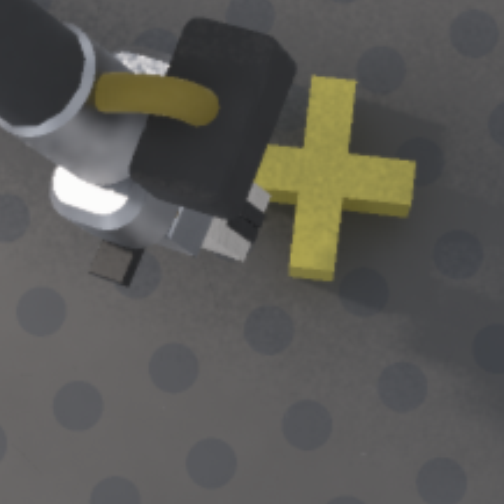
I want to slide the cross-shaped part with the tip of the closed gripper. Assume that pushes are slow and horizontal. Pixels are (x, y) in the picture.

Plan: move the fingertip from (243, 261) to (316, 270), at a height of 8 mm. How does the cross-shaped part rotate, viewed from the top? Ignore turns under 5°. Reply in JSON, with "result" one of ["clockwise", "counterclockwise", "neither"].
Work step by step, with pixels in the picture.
In the picture, it goes mostly right.
The center of mass is at (322, 179).
The push's line passes below the center of mass.
Pushing right, below the center of mass, turns it counterclockwise.
Answer: {"result": "counterclockwise"}
